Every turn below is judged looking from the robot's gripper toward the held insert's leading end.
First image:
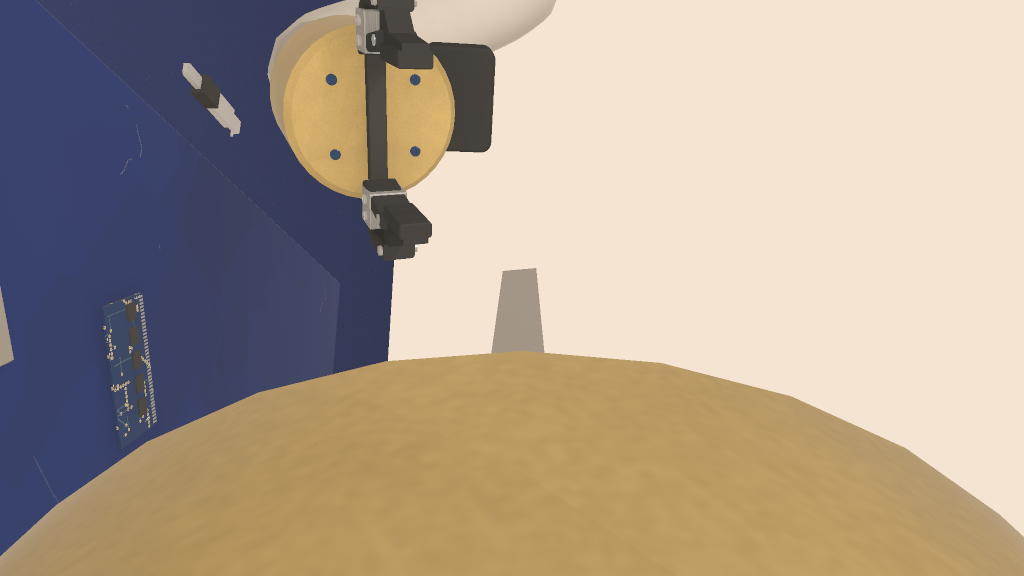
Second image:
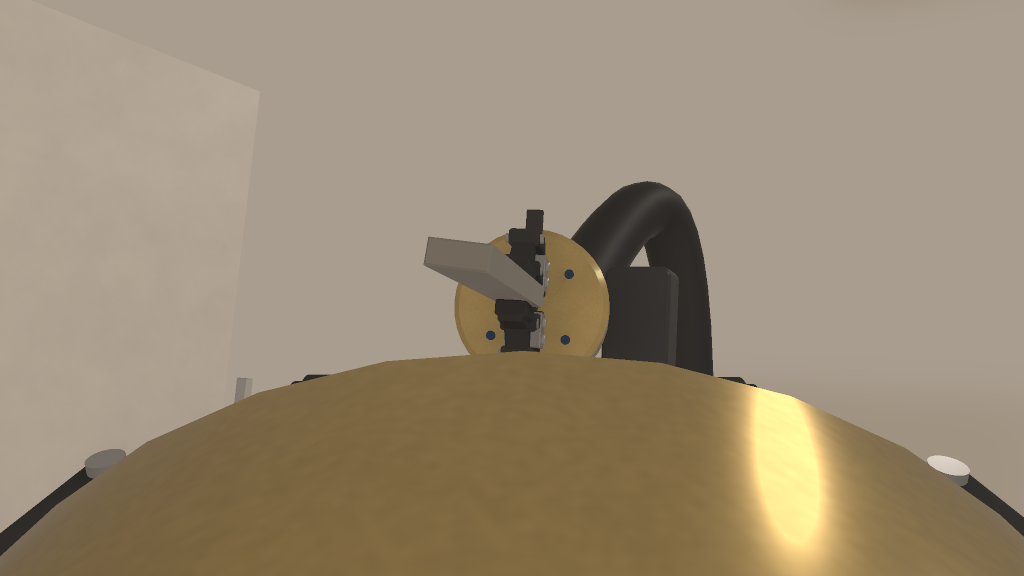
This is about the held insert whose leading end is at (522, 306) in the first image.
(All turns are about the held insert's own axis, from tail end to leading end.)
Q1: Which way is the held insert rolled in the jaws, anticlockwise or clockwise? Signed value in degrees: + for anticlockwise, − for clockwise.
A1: +5

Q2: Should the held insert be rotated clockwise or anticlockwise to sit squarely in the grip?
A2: Clockwise

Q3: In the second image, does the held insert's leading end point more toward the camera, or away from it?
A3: Toward
